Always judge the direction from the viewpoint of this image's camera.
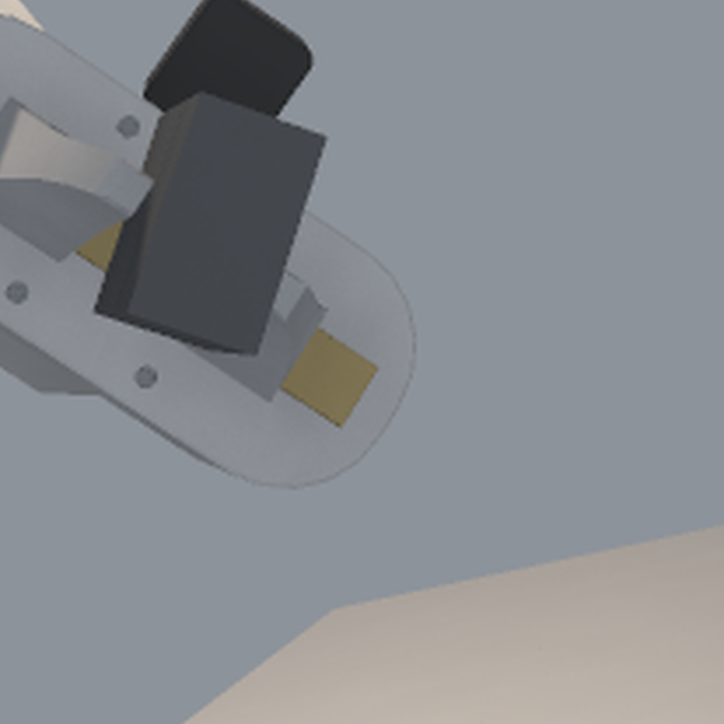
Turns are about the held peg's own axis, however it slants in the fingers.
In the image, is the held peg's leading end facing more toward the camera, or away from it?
toward
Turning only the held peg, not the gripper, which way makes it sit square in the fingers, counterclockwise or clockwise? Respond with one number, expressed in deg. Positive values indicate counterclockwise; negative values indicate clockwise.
-15
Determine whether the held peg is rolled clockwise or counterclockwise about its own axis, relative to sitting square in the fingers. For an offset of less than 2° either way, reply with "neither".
counterclockwise
